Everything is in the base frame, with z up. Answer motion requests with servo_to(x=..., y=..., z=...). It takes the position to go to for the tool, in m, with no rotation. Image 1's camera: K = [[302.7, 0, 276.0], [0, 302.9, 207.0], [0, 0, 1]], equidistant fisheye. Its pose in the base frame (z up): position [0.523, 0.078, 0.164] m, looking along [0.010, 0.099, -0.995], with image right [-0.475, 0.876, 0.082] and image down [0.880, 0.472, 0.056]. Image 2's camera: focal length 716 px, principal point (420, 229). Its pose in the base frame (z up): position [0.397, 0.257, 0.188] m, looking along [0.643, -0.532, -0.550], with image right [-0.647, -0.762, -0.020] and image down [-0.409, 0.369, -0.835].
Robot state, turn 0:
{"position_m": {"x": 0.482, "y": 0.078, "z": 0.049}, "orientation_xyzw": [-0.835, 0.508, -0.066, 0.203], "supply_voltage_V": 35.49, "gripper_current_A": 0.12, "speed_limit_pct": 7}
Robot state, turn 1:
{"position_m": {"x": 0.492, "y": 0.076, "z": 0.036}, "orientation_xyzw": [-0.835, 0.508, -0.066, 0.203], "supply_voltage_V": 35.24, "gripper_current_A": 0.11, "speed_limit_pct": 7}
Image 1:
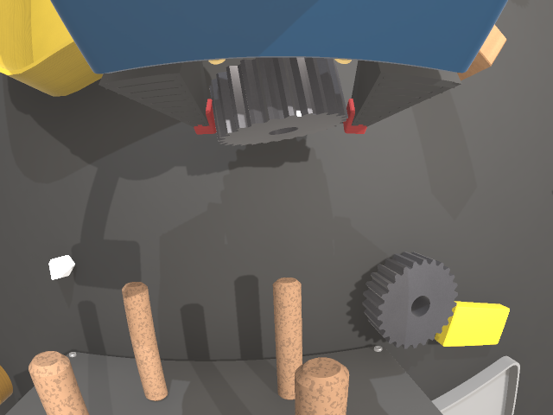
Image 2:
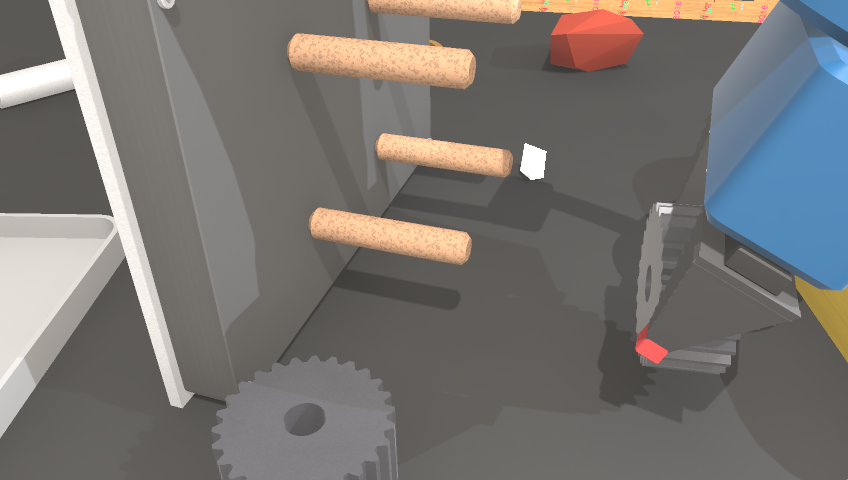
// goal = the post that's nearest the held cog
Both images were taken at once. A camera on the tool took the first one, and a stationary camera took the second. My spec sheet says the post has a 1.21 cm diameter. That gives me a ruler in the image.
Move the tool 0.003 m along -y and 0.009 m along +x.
servo_to(x=0.501, y=0.073, z=0.036)

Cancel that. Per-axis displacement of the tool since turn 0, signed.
{"x": 0.010, "y": -0.002, "z": -0.013}
